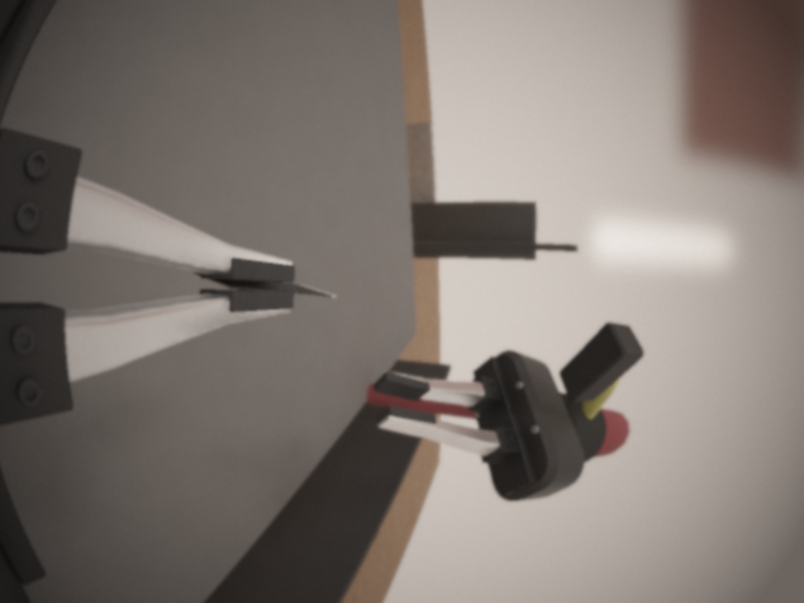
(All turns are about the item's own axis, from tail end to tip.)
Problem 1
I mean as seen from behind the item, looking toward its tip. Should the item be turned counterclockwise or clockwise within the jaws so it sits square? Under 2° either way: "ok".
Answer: counterclockwise
